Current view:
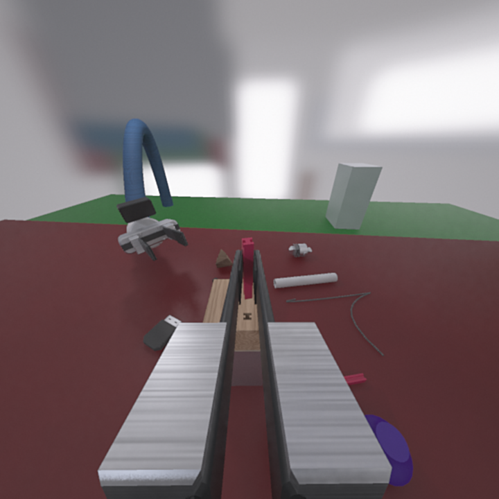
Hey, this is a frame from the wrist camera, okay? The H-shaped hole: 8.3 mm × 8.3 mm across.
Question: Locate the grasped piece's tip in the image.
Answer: (247, 295)

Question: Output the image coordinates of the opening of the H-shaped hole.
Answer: (247, 316)

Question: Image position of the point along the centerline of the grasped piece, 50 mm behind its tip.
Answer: (247, 257)

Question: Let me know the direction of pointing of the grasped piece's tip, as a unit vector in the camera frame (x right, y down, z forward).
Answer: [-0.01, 0.76, 0.65]

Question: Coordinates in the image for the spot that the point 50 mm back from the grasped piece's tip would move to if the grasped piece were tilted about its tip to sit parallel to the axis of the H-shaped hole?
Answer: (247, 250)

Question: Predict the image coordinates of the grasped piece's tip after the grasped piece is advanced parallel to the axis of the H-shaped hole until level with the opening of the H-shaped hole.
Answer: (247, 312)

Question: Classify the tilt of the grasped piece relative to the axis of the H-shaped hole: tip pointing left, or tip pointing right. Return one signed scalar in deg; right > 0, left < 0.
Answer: 0

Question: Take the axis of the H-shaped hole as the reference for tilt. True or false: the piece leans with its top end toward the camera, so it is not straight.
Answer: True

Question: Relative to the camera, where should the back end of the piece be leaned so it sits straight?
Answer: Away from the camera

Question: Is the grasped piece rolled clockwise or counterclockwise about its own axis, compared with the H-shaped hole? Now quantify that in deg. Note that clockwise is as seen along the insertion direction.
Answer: Can't tell exactly from this view: probably between 17° clockwise and 20° counterclockwise. A closer look or another angle would help.

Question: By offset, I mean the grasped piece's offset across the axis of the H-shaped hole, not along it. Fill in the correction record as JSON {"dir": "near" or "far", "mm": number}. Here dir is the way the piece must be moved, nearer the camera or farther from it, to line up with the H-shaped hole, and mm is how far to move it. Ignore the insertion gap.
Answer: {"dir": "near", "mm": 4}

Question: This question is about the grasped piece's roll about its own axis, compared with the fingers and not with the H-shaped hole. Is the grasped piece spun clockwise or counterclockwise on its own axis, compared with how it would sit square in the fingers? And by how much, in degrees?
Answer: Can't tell exactly from this view: somewhere between 6° counterclockwise and 43° counterclockwise. I'd look again from closer, or from another side.

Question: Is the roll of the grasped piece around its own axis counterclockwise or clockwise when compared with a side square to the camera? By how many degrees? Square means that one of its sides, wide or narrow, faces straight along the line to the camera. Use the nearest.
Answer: Hard to tell from this view: probably between 19° clockwise and 18° counterclockwise. I'd look again from closer, or from another side.
